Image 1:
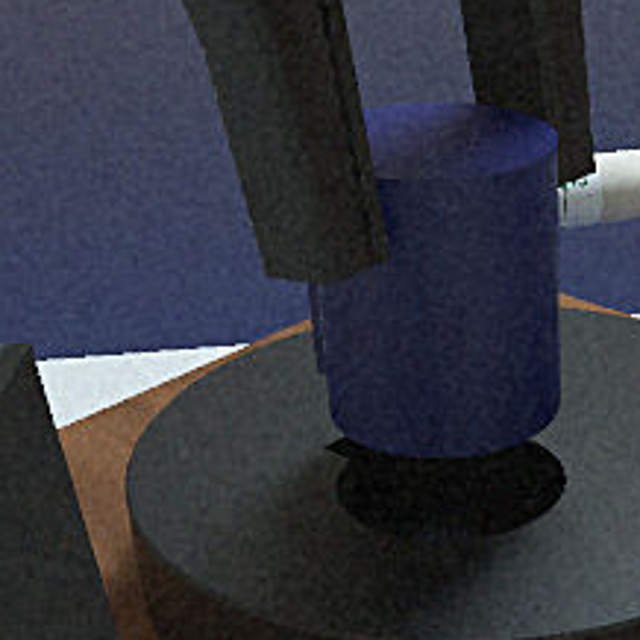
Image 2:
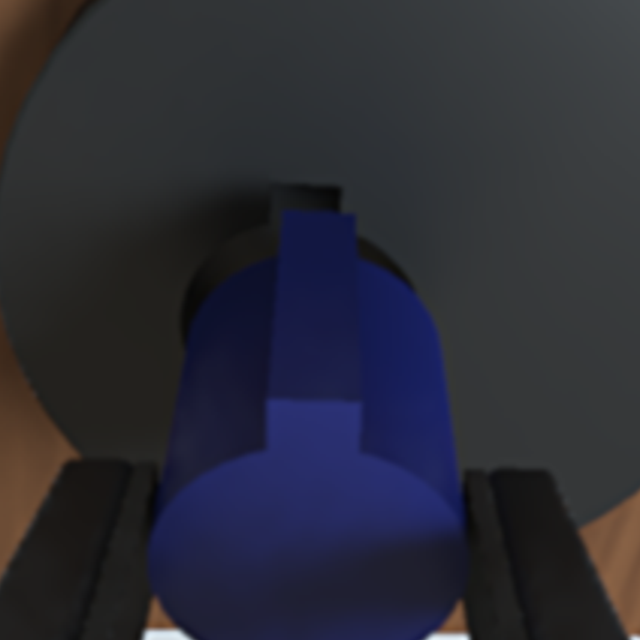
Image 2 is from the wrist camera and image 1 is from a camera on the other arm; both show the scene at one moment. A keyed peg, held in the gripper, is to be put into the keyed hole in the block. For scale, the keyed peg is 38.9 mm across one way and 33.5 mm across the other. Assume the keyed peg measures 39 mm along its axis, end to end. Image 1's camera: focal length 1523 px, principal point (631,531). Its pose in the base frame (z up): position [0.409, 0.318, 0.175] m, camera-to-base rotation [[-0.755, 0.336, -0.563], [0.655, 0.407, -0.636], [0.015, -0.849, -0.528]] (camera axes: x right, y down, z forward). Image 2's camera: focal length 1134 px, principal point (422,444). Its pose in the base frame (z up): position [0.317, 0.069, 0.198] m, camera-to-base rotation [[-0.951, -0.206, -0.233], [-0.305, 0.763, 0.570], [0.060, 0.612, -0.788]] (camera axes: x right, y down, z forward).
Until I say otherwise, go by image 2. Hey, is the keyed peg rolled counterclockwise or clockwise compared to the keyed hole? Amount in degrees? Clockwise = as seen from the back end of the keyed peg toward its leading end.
0°
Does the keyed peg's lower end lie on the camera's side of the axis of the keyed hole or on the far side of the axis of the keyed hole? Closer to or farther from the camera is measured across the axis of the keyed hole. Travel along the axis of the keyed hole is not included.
camera's side
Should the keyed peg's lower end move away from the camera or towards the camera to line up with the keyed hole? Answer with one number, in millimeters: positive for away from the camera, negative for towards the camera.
2.1
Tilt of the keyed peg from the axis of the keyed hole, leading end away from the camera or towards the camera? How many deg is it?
0°
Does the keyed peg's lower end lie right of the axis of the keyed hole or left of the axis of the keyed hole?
right
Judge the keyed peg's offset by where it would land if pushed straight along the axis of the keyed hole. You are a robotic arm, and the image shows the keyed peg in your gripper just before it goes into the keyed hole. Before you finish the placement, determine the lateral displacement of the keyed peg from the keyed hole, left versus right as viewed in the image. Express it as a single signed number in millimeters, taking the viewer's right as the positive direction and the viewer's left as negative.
+1.9 mm
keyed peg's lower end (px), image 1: (446,402)
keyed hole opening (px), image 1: (451,480)
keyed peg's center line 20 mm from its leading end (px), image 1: (439,274)
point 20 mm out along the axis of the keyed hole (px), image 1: (445,358)
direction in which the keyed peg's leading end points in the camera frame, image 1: [-0.01, 0.85, 0.53]
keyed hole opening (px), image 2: (302,331)
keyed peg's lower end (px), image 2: (315,364)
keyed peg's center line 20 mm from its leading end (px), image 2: (313,458)
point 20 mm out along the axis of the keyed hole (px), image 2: (299,414)
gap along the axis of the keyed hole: 11.5 mm
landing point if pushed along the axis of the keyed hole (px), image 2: (316,319)
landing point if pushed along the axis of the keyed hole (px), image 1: (449,471)
